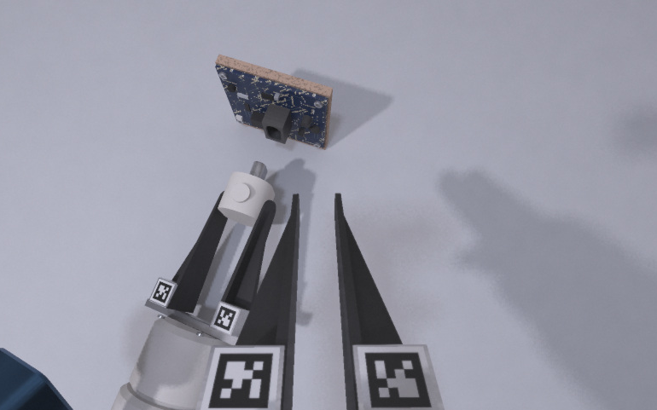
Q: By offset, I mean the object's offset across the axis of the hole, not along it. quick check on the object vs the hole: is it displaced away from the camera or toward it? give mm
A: away from the camera, 6.7 mm

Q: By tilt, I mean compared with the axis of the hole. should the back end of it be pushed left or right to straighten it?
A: left

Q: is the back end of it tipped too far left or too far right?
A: right
